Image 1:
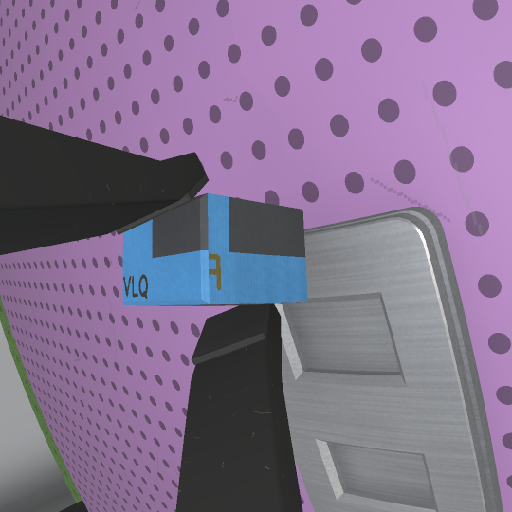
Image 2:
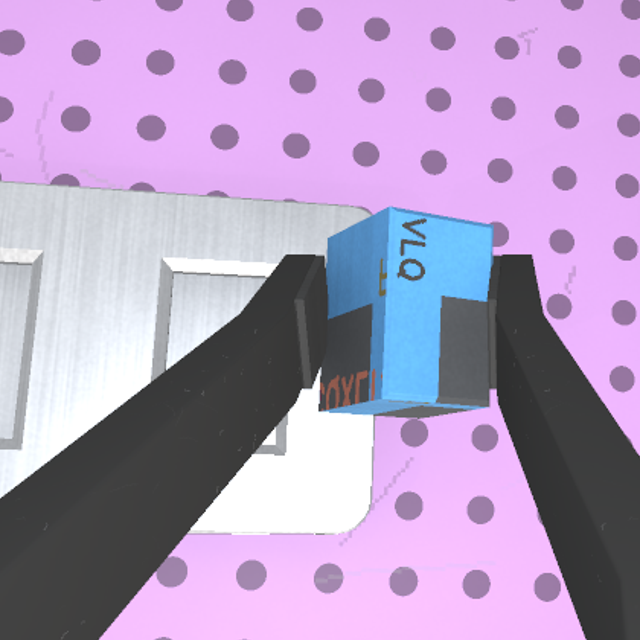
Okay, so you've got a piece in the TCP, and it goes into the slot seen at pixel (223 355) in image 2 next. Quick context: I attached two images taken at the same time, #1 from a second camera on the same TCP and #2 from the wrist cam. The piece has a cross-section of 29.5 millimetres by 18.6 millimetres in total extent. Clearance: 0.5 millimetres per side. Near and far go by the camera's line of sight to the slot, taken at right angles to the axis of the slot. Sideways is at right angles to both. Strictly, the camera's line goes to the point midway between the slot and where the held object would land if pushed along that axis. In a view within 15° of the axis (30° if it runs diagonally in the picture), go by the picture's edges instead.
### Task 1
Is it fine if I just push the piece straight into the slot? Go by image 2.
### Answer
Not yet. Swing the piece's back end 20 deg left, pivoting on its leading end. Shift the piece 25 mm left and 3 mm down in the image. Then guide it straight in.
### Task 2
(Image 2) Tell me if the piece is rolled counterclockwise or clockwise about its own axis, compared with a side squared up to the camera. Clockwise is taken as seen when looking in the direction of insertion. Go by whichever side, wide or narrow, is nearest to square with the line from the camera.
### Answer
Clockwise
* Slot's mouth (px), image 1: (333, 342)
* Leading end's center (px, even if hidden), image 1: (257, 262)
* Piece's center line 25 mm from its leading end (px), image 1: (159, 255)
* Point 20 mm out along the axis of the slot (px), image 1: (277, 381)
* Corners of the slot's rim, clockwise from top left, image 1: (277, 307), (375, 301), (397, 379), (298, 374)
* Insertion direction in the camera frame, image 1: [0.65, -0.14, 0.75]
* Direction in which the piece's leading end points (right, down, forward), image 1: [0.70, 0.20, 0.69]
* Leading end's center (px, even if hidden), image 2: (371, 329)
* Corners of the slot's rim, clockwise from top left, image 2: (172, 268), (284, 275), (274, 443), (157, 441)
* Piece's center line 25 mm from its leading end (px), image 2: (441, 307)
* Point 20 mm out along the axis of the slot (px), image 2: (218, 335)
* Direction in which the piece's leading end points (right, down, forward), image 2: [-0.56, 0.18, 0.81]
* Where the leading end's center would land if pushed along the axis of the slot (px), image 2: (365, 342)
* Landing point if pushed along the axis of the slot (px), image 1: (293, 246)
